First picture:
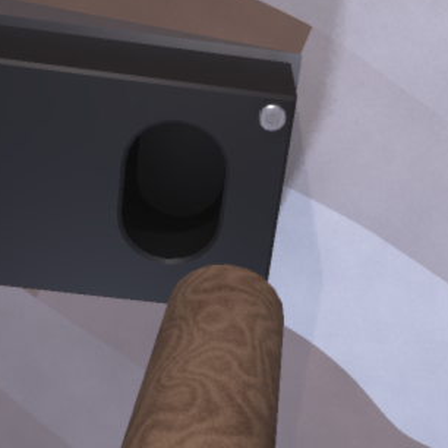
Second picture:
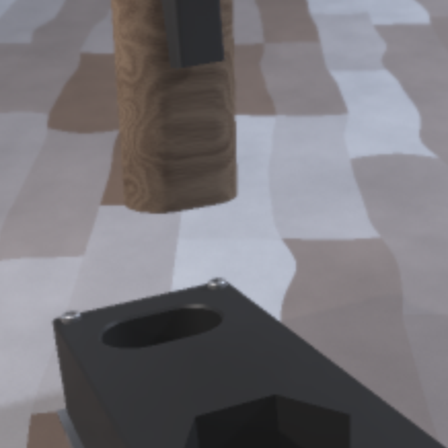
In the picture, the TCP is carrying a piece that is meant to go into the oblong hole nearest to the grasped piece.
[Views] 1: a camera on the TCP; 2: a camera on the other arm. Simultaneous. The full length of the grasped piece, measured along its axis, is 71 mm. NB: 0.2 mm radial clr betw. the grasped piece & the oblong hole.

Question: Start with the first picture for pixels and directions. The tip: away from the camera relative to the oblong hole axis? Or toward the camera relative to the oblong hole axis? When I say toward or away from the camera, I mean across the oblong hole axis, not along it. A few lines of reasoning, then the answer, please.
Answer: The first picture: tip at (224, 340), oblong hole at (172, 194)
The second picture: tip at (181, 198), oblong hole at (161, 325)
Let g be the gap along the axis, d the offset away from the first picture's camera, and s the offset to the right in the first picture
s ≈ 17.0 mm
In the first picture it looks 27.7 mm out along the axis: 0.43 g + 0.9 d - 0.1 s = 27.7
In the second picture it looks 39.7 mm out along the axis: 0.93 g + 0.09 d + 0.36 s = 39.7
Solving: g = 34.5 mm, d = 16.2 mm
Final answer: Away
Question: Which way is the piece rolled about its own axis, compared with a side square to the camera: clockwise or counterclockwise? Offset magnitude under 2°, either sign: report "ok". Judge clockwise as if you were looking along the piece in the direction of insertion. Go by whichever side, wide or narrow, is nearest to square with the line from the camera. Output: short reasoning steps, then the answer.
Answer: Across its tip, its midline runs from (167, 335) to (282, 345)
Square to the camera, that would run from (168, 329) to (281, 350)
So it's rolled about 7° counterclockwise
Final answer: Counterclockwise
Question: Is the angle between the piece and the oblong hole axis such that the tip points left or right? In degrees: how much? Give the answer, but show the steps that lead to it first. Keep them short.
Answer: Tip at (224, 340)
20 mm back along its center line: (212, 408)
If it were straight, that would be at (220, 405)
The difference has a component of 7.9 px left
At about 5.26 px/mm, that's 7.9 / 5.26 = 1.5 mm
Its rear end leans asin(1.5 / 20) = 4° that way, so its tip points right
Final answer: Right, 4°
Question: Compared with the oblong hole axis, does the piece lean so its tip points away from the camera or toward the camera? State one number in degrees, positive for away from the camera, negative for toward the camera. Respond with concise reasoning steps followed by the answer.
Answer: If it were straight, the piece would be seen about 36° from end-on
It's seen about 39° from end-on
Its rear end leans 39 - 36 = 3° away from the camera, so its tip points toward the camera
Final answer: -3
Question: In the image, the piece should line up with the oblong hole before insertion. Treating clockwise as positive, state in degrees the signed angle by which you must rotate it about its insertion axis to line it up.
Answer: +5°
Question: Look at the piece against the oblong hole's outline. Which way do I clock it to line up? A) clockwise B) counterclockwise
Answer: A
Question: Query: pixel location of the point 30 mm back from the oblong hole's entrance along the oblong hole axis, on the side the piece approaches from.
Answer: (157, 253)
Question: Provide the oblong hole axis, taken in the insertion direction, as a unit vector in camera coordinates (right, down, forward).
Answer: [-0.02, -0.30, 0.95]
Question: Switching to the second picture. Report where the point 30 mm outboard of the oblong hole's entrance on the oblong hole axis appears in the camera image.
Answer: (150, 233)
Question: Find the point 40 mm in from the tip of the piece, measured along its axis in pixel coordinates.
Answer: (176, 75)
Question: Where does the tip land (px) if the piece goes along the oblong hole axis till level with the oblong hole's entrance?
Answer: (193, 297)
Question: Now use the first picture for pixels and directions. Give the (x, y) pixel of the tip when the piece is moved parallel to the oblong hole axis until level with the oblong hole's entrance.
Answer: (229, 259)
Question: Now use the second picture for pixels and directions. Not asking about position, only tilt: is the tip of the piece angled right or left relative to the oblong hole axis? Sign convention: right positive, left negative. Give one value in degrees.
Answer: -4
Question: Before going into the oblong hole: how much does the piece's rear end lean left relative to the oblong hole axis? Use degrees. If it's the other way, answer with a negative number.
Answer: -4
